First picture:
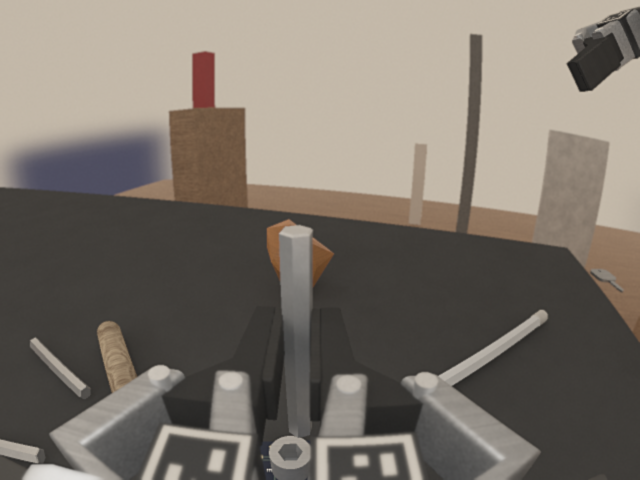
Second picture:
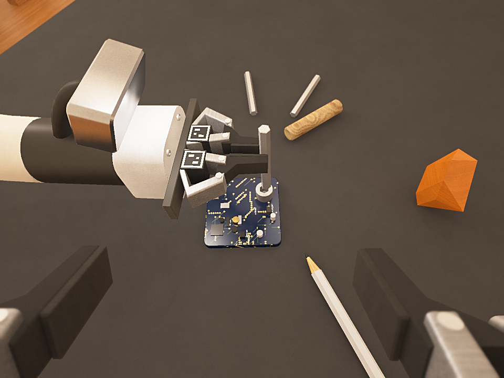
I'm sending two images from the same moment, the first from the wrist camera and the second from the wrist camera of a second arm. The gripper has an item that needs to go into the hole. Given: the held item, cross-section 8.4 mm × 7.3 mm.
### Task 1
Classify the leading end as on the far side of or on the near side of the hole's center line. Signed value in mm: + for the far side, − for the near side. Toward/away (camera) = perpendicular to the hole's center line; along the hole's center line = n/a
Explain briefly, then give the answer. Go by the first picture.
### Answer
The first picture: leading end at (300, 429), hole at (290, 452)
The second picture: leading end at (266, 186), hole at (264, 189)
Let g be the gap along the axis, d the offset away from the first picture's camera, and s the offset to the right in the first picture
s ≈ 4.1 mm
In the first picture it looks 7.8 mm out along the axis: 0.57 g + 0.82 d - 0.02 s = 7.8
In the second picture it looks 1.9 mm across the axis (right is positive): 1.0 d = 1.9
Solving: g = 11.1 mm, d = 1.9 mm
Final answer: 1.9
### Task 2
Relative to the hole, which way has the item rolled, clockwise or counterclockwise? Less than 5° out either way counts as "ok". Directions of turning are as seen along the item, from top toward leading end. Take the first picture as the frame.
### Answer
Counterclockwise
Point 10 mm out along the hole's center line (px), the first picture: (289, 436)
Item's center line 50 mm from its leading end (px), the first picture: (297, 311)
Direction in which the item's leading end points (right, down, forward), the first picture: [-0.01, 0.94, 0.35]
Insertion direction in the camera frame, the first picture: [-0.01, 0.94, 0.35]
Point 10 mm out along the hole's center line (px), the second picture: (263, 183)
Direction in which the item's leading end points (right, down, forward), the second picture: [0.06, 0.53, 0.85]
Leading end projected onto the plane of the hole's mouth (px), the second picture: (266, 192)
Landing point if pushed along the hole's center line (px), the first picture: (301, 447)
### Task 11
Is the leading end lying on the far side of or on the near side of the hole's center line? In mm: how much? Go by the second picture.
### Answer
Near side, 4.1 mm
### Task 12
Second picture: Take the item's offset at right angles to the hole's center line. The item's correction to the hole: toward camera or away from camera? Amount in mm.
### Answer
Away from camera, 4.1 mm.
